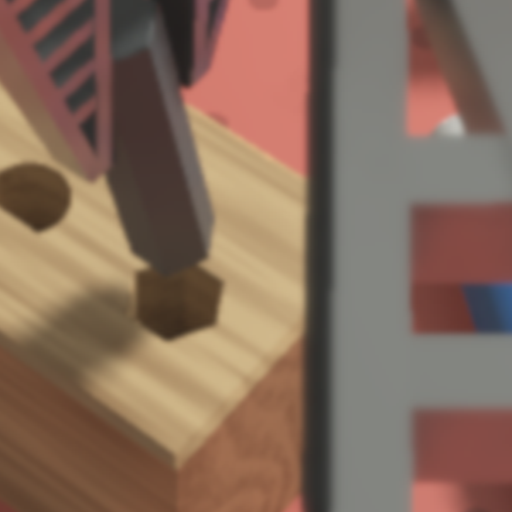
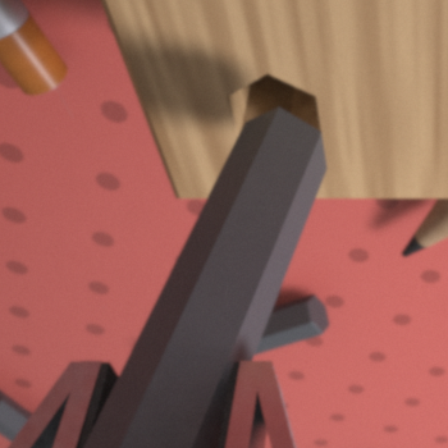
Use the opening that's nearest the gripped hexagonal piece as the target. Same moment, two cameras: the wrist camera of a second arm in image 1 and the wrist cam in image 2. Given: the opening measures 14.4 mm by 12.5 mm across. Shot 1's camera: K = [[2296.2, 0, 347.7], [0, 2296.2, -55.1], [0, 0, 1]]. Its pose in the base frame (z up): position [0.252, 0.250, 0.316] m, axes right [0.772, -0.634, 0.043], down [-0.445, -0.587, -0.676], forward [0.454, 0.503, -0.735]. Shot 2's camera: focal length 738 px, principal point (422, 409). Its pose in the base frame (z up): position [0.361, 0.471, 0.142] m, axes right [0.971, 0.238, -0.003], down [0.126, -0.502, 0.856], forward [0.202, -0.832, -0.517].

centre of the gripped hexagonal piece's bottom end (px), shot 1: (173, 236)
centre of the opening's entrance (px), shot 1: (174, 297)
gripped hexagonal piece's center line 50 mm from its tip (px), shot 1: (117, 50)
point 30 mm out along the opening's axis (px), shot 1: (172, 166)
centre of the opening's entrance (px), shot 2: (275, 118)
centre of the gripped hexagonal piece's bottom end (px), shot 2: (287, 144)
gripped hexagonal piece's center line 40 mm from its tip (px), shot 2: (184, 379)
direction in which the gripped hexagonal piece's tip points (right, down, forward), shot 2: [0.20, -0.84, 0.50]
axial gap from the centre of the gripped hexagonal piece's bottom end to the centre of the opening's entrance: 8.9 mm
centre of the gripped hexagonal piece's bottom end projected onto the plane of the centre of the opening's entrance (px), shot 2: (293, 103)
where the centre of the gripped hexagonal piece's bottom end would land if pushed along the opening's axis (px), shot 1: (174, 274)
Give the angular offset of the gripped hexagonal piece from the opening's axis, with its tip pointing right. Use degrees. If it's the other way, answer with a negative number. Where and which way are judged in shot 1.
7
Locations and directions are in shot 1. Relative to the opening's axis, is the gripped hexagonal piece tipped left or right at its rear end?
left
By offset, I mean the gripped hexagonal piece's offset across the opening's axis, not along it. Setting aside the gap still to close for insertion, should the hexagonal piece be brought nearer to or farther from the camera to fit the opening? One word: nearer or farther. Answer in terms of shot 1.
nearer
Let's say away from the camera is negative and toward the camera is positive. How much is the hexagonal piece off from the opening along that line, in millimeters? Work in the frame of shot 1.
-4.0 mm
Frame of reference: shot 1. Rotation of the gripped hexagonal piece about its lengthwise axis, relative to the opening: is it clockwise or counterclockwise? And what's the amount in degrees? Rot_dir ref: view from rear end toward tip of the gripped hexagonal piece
0°
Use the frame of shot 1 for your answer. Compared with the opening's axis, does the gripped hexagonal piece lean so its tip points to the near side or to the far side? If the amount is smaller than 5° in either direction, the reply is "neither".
far side
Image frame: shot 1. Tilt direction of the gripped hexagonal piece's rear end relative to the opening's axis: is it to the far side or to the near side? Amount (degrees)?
near side, 9°
